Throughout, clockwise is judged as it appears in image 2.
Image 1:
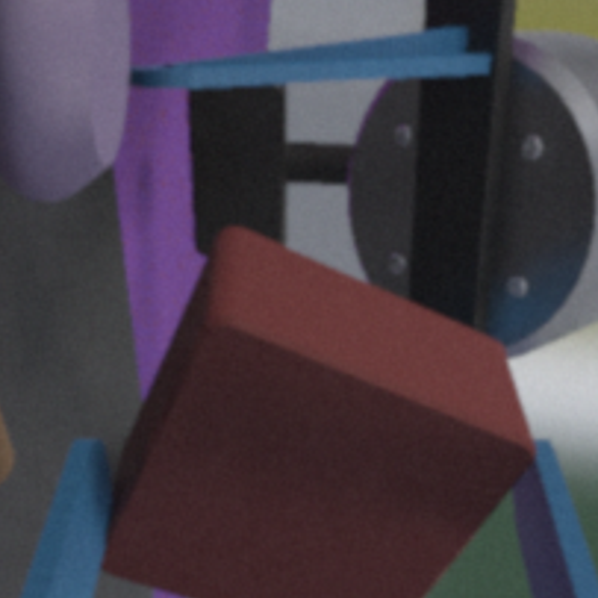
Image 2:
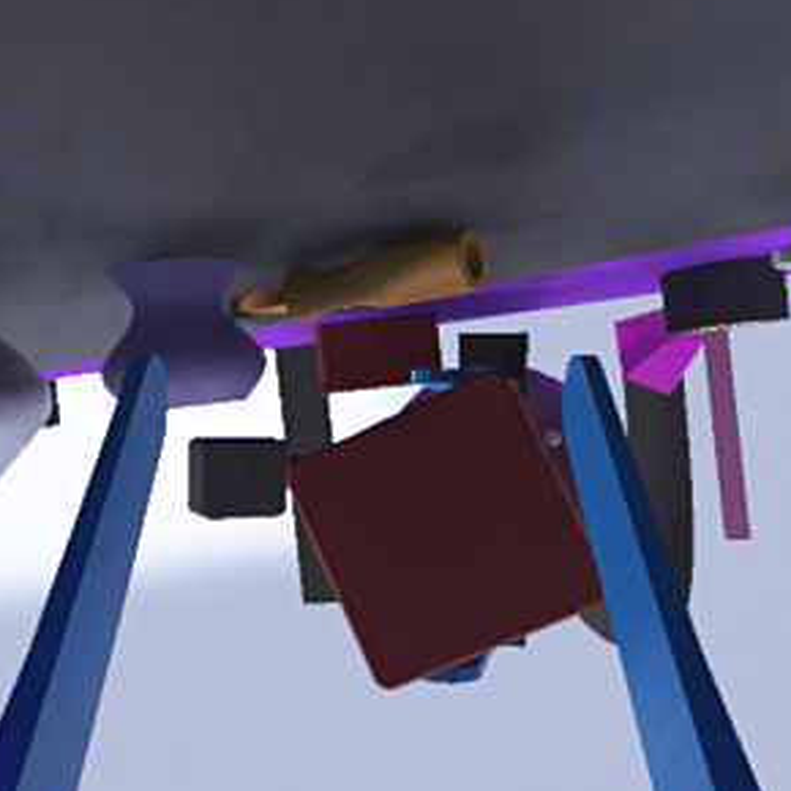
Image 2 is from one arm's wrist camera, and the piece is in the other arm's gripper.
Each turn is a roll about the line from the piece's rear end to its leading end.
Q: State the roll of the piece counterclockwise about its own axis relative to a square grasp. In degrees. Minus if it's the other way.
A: 26
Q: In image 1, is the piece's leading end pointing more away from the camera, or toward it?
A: Away
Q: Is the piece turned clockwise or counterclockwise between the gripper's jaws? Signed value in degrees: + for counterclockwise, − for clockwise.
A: 26
